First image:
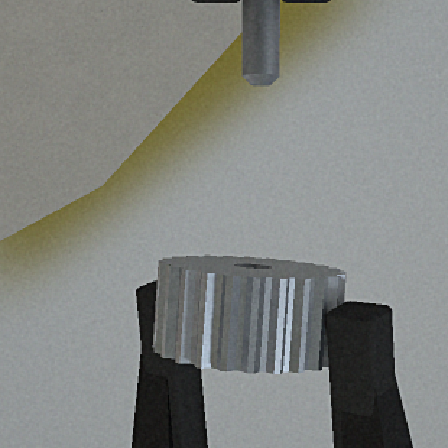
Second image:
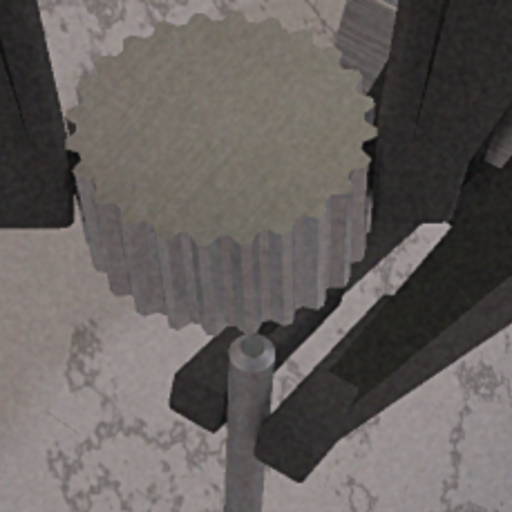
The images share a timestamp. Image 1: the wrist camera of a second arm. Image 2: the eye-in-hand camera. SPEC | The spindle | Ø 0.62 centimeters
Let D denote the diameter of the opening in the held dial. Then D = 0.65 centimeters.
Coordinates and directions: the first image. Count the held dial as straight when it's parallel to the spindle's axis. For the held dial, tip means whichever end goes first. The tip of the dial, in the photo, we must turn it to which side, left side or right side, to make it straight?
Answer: left
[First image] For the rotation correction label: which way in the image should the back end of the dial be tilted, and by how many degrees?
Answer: Right, 4°
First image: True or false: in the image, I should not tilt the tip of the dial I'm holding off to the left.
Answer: False
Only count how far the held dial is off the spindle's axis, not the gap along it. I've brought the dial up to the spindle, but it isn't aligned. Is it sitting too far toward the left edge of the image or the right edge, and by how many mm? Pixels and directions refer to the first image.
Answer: The left edge, 1.3 mm
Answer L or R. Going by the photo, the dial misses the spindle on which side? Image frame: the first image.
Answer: L
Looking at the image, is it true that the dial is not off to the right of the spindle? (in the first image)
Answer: Yes
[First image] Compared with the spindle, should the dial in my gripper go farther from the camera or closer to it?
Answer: It should go closer to the camera.
